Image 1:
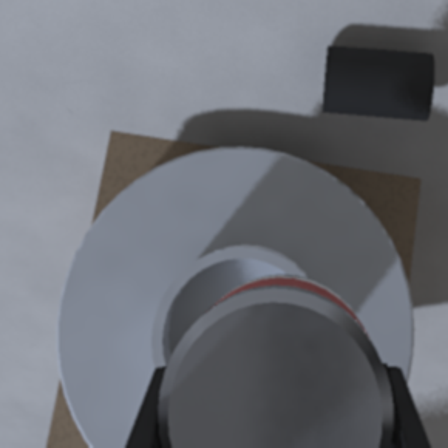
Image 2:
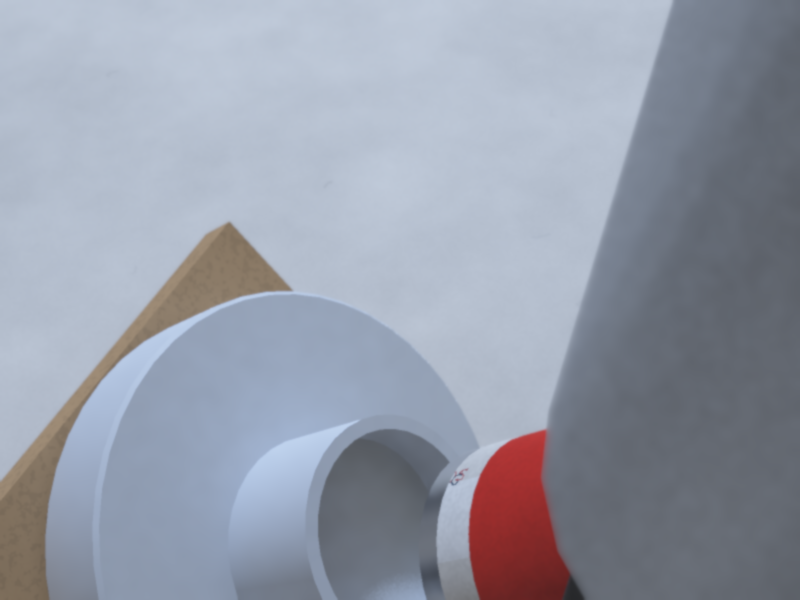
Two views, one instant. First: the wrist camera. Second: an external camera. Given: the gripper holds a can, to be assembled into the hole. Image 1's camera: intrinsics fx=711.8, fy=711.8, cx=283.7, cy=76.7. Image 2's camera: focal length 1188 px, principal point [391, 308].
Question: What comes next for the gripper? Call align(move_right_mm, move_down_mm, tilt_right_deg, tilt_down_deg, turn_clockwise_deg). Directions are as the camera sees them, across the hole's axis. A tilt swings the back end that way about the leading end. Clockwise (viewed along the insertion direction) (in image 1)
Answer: align(-10.5, -1.2, 2, 0, 0)
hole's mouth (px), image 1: [240, 338]
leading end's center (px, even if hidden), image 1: [282, 365]
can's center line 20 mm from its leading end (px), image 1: [279, 386]
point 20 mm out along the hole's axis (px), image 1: [236, 352]
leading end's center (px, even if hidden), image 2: [495, 565]
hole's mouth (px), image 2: [402, 534]
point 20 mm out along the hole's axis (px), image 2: [478, 520]
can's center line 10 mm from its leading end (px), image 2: [542, 557]
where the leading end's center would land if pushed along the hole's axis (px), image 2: [379, 581]
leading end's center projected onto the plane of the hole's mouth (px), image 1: [281, 343]

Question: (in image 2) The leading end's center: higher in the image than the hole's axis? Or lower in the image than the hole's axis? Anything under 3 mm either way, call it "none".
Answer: lower

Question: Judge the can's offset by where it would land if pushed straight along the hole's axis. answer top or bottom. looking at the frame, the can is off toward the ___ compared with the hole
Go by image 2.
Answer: bottom
